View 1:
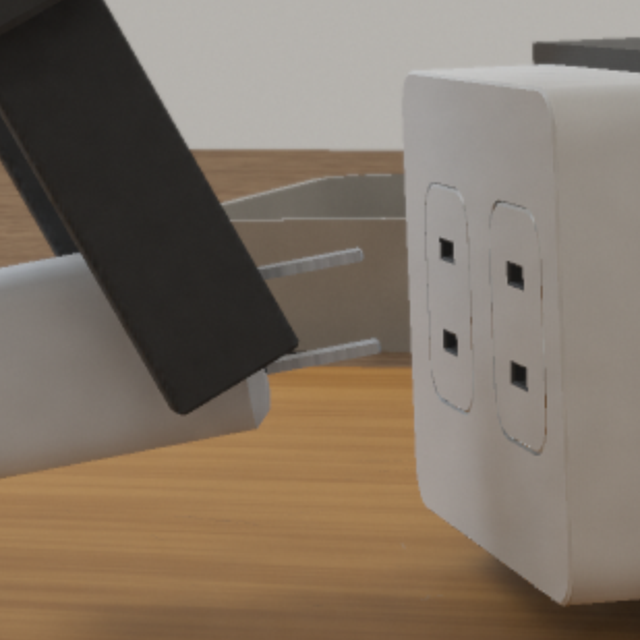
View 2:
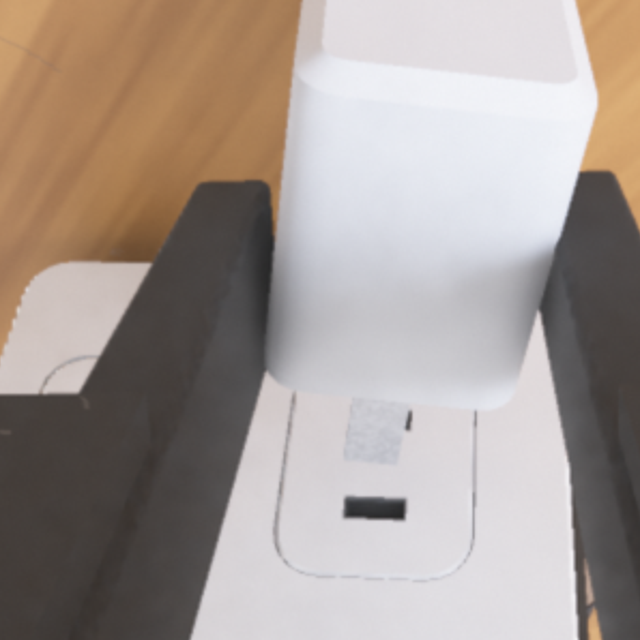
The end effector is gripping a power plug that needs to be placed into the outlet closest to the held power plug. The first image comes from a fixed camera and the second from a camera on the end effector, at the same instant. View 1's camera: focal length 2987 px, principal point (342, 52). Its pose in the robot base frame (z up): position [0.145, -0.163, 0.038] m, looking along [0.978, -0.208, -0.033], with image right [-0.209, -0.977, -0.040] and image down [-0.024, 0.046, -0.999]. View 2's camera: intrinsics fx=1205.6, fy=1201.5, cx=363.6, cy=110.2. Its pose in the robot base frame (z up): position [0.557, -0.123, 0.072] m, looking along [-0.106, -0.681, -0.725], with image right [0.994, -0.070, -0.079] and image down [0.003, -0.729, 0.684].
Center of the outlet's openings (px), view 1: (448, 296)
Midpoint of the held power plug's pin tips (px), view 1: (371, 299)
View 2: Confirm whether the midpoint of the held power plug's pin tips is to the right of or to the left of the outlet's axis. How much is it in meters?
Left, 0.0003 m
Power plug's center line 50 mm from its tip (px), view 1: (11, 369)
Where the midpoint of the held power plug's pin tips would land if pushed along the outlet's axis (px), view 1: (448, 294)
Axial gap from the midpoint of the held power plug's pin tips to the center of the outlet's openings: 0.0109 m
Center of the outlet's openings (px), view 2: (378, 462)
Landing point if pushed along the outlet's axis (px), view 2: (376, 464)
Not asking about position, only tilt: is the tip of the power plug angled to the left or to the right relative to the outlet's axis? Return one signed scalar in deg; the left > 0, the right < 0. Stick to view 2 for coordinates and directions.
12
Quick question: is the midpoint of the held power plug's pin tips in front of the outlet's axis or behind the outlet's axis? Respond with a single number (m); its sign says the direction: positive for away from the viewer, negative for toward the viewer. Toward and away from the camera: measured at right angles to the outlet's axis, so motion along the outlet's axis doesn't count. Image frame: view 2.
-0.0003
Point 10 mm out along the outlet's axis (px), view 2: (373, 419)
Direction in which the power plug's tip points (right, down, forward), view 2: [-0.12, 0.81, 0.57]
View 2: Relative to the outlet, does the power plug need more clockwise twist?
Yes.
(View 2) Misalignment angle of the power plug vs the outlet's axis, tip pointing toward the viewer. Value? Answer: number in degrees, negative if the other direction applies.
7
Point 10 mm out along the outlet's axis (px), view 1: (377, 301)
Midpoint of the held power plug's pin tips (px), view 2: (371, 417)
